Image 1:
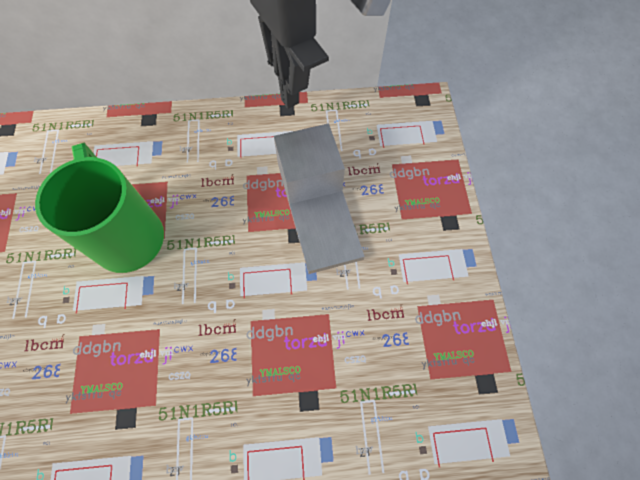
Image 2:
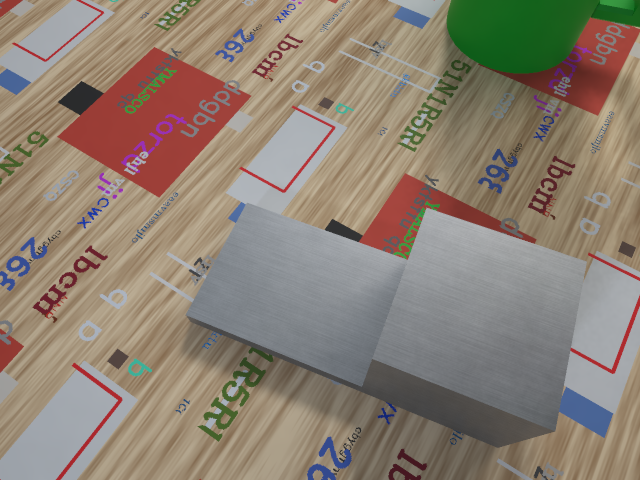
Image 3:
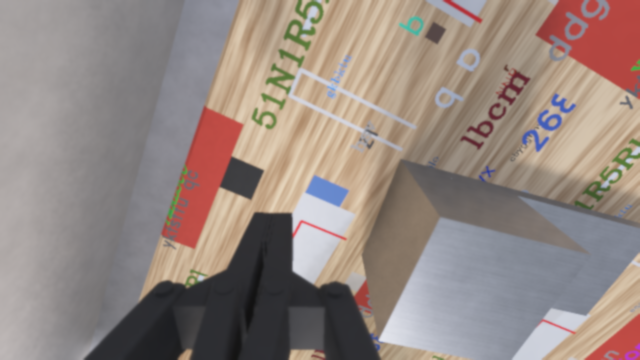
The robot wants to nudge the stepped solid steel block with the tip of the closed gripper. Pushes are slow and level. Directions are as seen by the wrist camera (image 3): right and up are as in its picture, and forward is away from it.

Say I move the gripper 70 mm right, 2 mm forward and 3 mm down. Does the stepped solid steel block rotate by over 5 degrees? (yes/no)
yes

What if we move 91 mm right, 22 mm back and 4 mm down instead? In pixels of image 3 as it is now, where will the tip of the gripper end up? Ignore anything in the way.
(552, 251)

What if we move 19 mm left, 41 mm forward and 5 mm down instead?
(248, 226)

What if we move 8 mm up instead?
(274, 207)

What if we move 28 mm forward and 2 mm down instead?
(282, 225)

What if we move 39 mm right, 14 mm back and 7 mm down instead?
(382, 257)

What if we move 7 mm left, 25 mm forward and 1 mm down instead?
(266, 222)
